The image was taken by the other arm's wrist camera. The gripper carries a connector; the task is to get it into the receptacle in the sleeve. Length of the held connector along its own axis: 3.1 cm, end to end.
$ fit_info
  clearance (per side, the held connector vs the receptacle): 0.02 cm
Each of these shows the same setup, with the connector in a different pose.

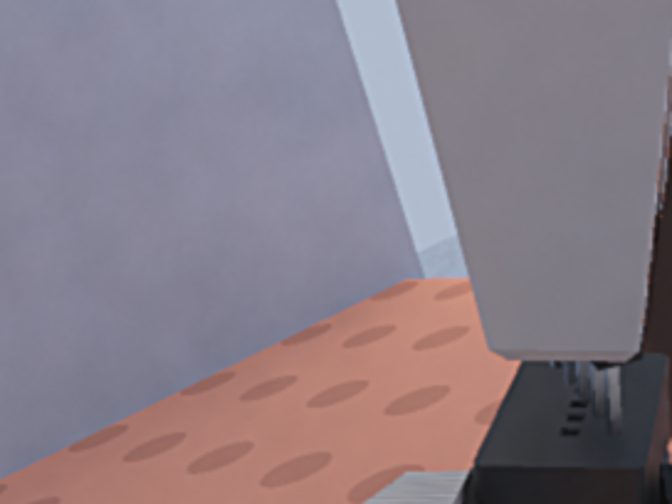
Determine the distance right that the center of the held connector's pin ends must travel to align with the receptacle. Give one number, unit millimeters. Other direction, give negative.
-1
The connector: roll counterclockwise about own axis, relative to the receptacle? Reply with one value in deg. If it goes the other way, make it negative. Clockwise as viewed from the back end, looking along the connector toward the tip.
30
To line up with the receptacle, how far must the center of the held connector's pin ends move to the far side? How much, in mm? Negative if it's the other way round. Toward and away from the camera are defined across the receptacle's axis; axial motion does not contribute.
2
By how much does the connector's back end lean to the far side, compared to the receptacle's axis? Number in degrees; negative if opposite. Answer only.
-10
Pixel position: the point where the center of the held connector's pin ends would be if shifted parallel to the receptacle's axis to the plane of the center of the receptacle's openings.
(585, 411)

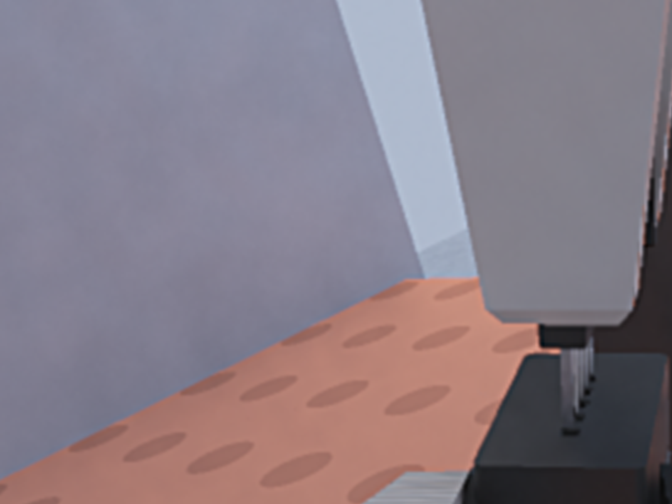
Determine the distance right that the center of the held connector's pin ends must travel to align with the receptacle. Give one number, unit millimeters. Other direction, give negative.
0
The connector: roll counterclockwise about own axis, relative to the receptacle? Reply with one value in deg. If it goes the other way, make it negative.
0
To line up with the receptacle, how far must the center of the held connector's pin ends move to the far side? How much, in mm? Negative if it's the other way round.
0
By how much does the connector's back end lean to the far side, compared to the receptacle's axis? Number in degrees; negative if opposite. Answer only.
0
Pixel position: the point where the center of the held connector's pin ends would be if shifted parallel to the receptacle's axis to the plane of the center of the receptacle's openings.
(579, 404)

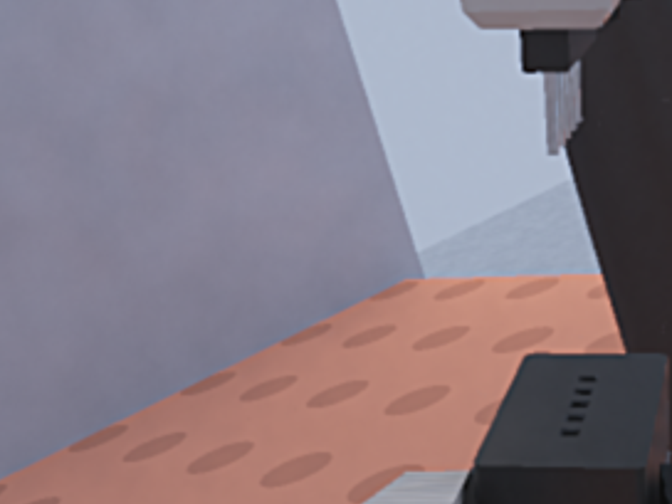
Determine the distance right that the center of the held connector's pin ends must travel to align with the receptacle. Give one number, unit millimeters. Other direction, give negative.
0
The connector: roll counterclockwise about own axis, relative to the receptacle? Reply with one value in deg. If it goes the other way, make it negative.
-1
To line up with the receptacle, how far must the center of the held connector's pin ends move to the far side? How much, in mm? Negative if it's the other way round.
-2
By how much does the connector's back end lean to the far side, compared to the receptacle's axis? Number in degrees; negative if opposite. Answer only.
-2
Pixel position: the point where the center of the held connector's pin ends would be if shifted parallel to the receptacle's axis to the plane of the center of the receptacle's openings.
(574, 395)

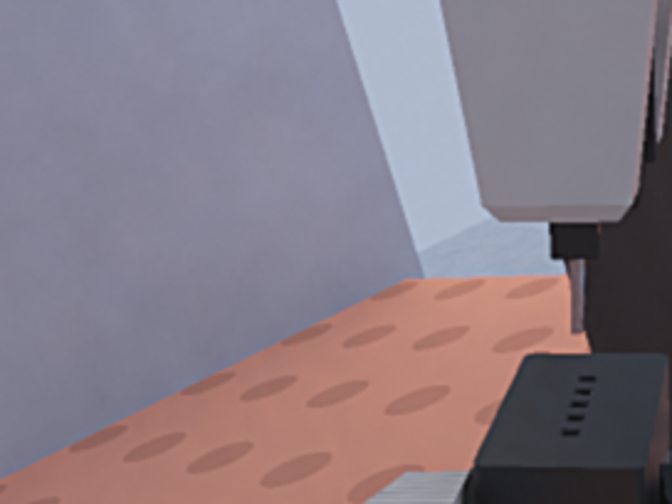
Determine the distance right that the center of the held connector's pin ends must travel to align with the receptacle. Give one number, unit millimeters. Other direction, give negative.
0
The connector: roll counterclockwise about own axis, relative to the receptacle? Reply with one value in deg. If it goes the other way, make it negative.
6
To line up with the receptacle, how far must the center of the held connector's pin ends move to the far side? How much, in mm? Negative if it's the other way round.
-2
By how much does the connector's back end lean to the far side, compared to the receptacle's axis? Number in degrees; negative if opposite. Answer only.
-6
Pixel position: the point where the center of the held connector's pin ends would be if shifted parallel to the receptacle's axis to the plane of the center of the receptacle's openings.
(581, 397)

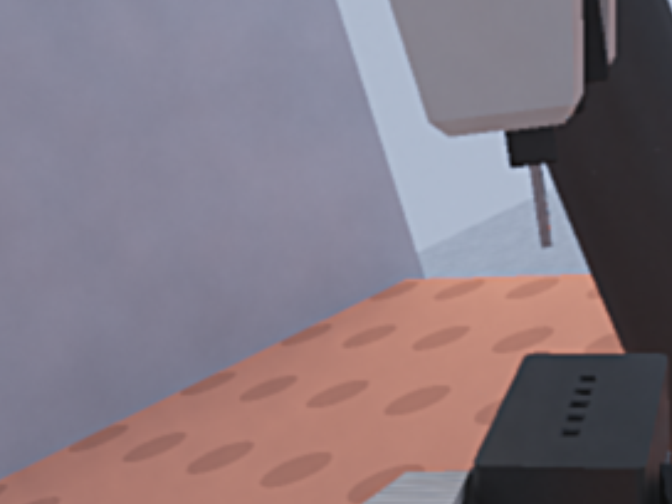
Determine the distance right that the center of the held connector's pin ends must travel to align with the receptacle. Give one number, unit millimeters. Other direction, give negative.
3
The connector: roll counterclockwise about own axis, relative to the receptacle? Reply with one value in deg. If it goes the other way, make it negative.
10
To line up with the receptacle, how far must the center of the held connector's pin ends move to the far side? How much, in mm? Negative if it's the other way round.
-1
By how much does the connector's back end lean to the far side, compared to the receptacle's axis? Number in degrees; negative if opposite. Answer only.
2
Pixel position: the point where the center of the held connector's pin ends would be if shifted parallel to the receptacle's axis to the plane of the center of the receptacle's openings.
(552, 401)

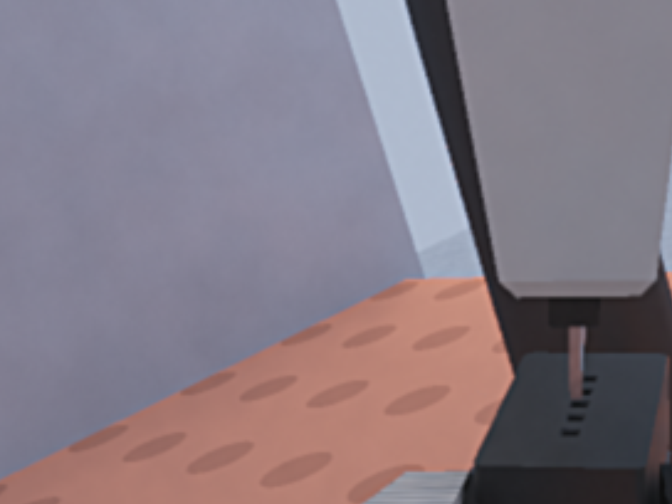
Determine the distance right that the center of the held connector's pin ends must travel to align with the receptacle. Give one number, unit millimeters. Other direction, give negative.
0
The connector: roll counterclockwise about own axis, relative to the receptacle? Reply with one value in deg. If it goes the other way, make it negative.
5
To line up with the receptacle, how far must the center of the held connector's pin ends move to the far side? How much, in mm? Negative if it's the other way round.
2
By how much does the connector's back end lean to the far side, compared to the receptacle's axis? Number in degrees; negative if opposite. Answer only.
-9
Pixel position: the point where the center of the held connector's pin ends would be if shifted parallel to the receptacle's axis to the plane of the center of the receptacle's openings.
(580, 410)

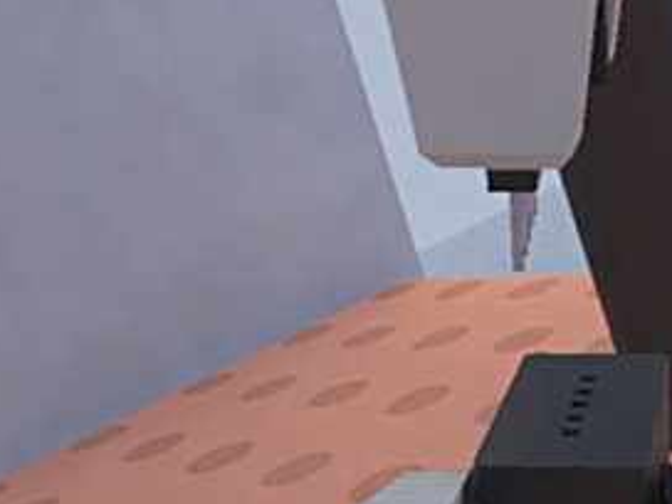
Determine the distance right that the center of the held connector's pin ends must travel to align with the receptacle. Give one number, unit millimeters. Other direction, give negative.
5
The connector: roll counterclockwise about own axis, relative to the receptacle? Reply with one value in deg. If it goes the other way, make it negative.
4
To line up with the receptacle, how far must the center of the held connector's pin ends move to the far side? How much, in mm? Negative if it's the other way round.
3
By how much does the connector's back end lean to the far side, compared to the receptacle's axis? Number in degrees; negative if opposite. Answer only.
-7
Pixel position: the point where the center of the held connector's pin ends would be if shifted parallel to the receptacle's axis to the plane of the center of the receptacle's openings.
(533, 418)

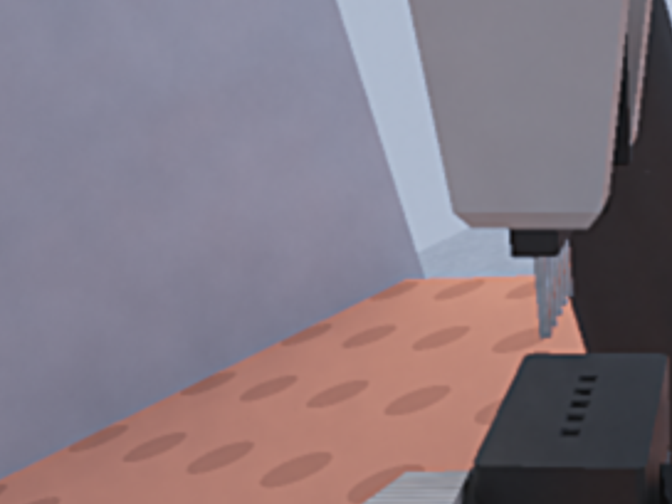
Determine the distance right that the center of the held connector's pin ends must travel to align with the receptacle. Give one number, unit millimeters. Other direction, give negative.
2
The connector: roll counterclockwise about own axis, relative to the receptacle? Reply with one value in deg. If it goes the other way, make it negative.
0
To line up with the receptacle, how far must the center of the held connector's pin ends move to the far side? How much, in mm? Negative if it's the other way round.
1
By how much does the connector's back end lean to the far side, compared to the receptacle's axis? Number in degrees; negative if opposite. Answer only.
2
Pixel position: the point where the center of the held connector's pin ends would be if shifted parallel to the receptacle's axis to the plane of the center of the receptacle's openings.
(560, 407)
